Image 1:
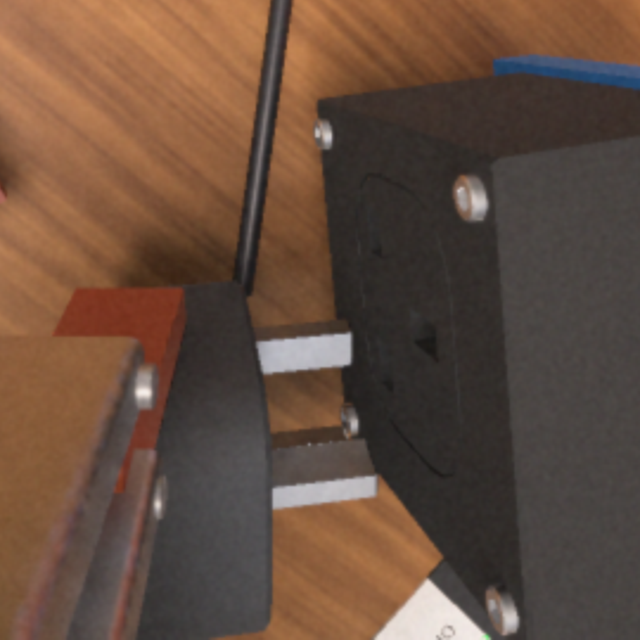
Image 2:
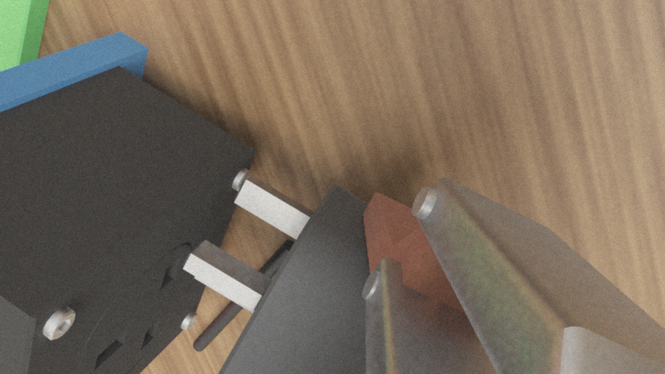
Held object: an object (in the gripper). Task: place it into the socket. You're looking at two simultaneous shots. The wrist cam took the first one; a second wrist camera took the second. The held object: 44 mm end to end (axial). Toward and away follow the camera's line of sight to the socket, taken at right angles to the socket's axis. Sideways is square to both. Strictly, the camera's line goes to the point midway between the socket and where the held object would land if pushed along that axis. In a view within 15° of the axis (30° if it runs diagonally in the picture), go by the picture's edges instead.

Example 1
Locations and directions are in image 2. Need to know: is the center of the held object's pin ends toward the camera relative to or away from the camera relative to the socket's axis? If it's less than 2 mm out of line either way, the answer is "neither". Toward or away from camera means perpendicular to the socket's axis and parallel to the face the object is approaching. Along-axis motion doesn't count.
Toward
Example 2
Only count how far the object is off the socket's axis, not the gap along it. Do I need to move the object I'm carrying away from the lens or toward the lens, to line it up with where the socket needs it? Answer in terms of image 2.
I need to move it away from the lens.
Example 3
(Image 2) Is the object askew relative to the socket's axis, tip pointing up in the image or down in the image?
Down
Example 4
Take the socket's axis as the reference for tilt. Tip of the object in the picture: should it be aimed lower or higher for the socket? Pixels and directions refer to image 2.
higher
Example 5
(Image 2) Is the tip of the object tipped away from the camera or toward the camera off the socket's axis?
Toward
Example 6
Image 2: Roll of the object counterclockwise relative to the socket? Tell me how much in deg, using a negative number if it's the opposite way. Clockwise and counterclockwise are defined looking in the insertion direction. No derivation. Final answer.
-16
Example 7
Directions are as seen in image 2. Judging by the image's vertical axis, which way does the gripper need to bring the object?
Down
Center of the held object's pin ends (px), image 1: [361, 433]
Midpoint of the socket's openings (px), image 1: [403, 317]
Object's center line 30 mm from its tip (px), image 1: [175, 454]
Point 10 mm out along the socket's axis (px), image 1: [339, 330]
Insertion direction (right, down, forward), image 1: [0.95, -0.12, 0.28]
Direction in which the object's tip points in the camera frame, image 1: [0.98, -0.05, 0.17]
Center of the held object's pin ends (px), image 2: [205, 240]
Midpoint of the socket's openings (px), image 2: [133, 329]
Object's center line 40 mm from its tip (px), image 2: [363, 334]
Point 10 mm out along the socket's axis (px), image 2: [169, 354]
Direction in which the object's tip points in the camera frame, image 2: [-0.86, -0.51, 0.02]
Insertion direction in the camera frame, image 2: [-0.84, -0.52, 0.15]
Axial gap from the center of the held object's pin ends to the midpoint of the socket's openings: 4 mm
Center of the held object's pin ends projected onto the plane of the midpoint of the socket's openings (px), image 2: [190, 230]
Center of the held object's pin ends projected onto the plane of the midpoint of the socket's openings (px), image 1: [385, 427]
